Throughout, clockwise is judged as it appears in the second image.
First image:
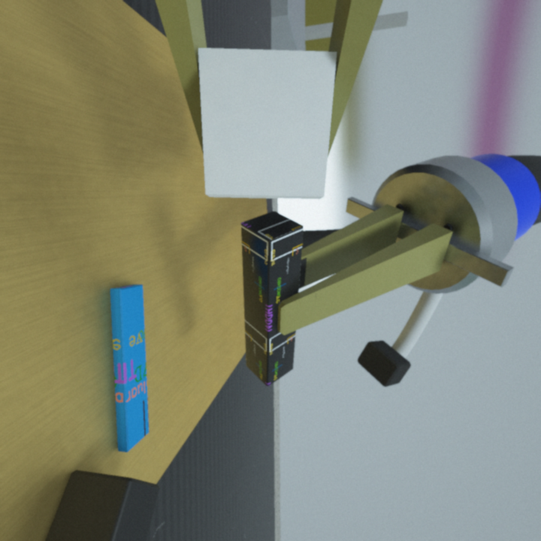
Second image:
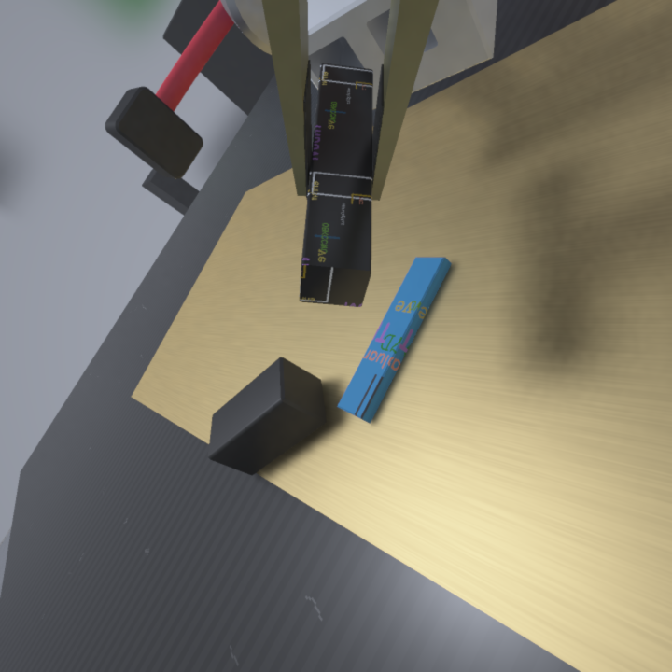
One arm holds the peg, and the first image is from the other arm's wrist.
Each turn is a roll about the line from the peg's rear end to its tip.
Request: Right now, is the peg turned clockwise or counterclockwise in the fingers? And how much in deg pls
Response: 4 degrees clockwise
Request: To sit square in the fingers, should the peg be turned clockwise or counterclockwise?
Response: counterclockwise
